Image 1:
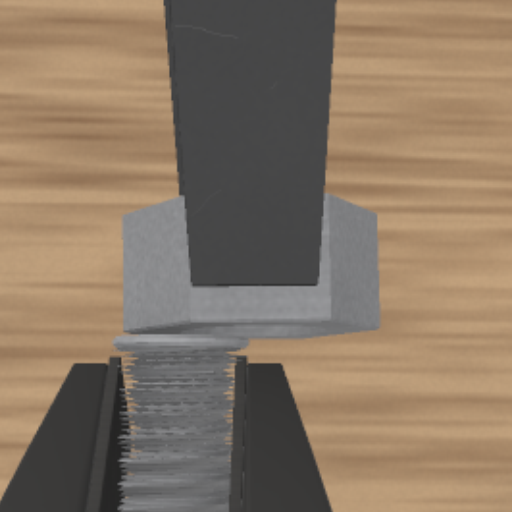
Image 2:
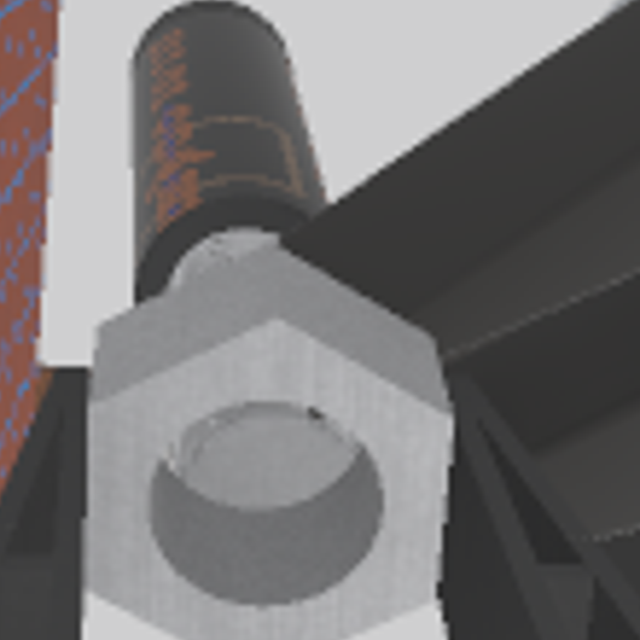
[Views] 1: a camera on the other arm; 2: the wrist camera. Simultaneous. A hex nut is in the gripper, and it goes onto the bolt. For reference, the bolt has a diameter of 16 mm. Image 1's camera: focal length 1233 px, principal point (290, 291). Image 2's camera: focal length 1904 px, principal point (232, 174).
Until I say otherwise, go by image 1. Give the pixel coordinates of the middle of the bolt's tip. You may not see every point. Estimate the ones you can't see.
(181, 337)
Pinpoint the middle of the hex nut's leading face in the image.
(253, 331)
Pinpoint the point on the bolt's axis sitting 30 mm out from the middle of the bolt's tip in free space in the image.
(183, 75)
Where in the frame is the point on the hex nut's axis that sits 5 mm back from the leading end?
(252, 288)
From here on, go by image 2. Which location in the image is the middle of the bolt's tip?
(272, 504)
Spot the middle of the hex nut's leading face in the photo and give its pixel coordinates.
(259, 415)
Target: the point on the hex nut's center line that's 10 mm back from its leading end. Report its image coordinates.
(264, 480)
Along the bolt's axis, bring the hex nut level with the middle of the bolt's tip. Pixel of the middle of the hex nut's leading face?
(259, 410)
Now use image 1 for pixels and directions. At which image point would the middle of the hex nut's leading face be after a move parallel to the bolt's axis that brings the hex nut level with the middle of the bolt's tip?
(253, 337)
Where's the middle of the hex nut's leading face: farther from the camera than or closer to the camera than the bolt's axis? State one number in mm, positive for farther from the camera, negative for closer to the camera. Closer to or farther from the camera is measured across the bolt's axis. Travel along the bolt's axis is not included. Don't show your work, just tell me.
1.8
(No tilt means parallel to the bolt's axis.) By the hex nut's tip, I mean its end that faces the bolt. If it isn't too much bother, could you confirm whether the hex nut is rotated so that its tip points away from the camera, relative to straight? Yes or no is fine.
No
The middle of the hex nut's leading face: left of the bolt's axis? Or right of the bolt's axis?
right
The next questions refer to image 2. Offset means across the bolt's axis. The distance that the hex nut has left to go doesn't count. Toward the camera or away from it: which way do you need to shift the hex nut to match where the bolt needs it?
Away
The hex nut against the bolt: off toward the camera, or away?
toward the camera
